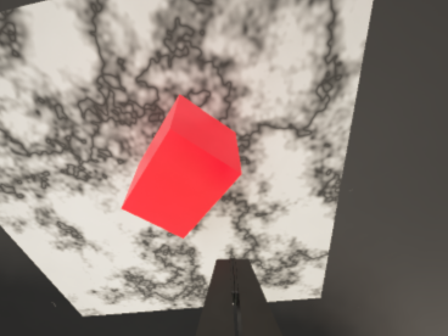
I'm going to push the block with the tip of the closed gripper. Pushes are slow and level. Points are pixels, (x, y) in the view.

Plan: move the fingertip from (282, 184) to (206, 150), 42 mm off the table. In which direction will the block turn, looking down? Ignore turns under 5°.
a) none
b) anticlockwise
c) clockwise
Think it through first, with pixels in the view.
In the view, it goes mostly left.
The center of mass is at (181, 168). Projected to the push's height, it's at (179, 184).
The push's line passes above the center of mass.
Pushing left, above the center of mass, turns it counterclockwise.
Answer: b
